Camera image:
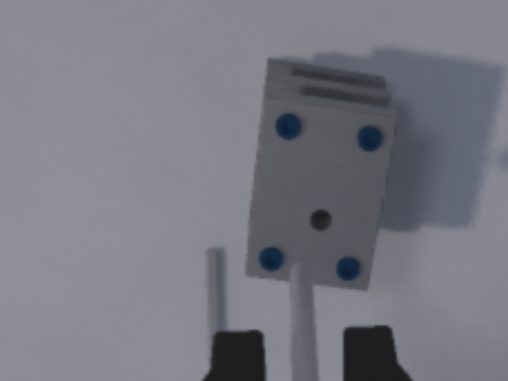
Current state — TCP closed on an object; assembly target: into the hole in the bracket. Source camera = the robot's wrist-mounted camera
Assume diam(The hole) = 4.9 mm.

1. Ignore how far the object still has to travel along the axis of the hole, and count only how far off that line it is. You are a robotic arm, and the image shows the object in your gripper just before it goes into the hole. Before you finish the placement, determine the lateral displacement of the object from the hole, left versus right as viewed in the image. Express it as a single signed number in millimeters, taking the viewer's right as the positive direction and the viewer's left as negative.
-5 mm

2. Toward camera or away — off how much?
1 mm away from the camera.

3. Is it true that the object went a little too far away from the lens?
Yes

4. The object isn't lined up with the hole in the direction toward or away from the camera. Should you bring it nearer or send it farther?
Nearer
